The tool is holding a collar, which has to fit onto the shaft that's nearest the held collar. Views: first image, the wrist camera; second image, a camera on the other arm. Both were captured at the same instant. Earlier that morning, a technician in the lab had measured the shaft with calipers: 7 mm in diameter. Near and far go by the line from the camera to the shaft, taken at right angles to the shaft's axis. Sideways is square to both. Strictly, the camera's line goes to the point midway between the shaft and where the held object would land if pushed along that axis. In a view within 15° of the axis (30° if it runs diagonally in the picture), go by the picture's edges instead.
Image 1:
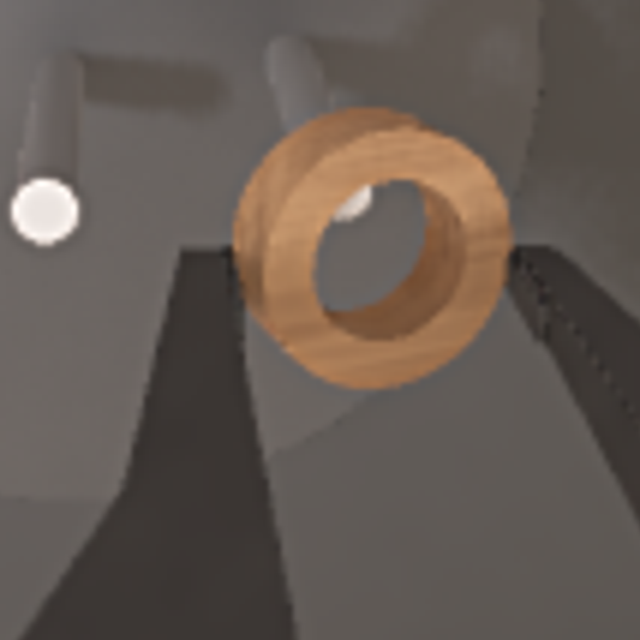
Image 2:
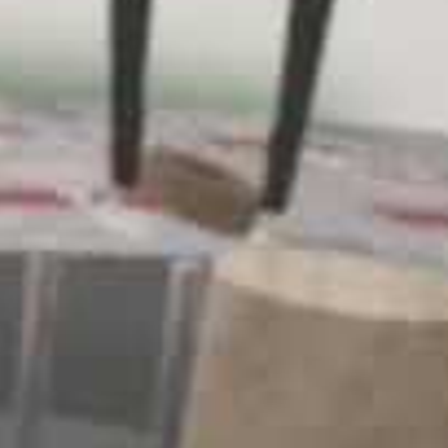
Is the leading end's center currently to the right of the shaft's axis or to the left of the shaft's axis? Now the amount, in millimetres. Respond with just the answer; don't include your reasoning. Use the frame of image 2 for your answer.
left, 0.2 mm

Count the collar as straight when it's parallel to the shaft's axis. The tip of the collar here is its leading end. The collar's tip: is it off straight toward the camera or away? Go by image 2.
Away, by 4°.

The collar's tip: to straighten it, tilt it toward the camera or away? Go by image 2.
Toward, by 4°.

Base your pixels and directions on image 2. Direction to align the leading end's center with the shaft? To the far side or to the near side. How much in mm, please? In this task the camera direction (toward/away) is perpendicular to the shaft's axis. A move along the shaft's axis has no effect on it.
far side, 1.0 mm

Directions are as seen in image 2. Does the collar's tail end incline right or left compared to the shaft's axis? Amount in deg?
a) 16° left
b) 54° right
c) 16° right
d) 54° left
c

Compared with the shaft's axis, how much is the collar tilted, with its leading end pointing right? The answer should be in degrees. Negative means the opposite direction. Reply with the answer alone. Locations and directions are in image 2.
-16
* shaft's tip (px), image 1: x=340, y=189
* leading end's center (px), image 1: x=353, y=233
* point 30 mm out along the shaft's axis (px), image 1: x=376, y=282
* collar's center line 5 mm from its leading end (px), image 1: x=372, y=248
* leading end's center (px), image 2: x=193, y=210
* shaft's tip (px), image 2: x=187, y=265
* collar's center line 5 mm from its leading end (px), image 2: x=201, y=189
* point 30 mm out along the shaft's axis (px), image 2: x=203, y=129
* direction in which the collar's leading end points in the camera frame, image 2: [-0.33, 0.83, 0.45]
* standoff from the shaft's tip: 12.3 mm
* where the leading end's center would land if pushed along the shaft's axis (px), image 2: x=186, y=265
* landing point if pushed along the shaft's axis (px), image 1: x=339, y=198

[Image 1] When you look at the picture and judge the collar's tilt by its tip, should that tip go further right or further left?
The tip should go further right.
